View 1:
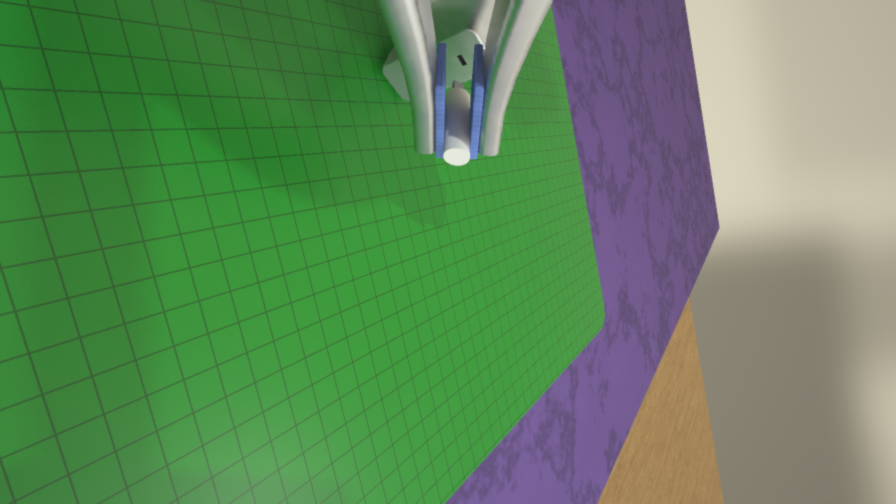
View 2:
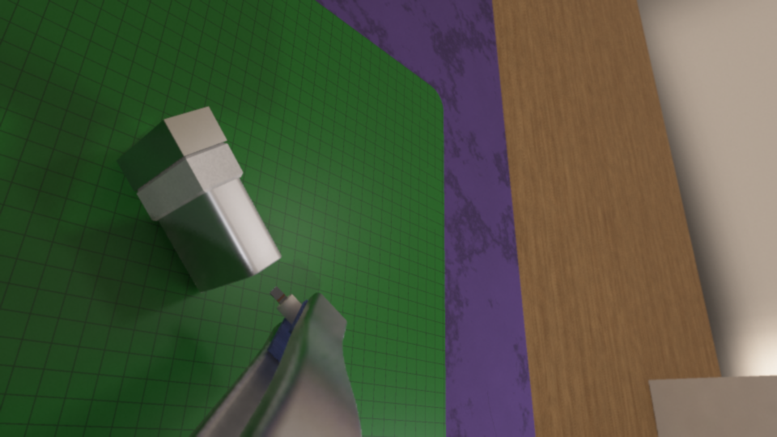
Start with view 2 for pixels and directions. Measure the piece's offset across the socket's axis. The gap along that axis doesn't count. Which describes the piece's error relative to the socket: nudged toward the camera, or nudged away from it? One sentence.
It's nudged away from the camera.
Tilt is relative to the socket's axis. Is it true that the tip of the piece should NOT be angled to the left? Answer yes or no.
yes
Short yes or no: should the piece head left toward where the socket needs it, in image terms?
Yes
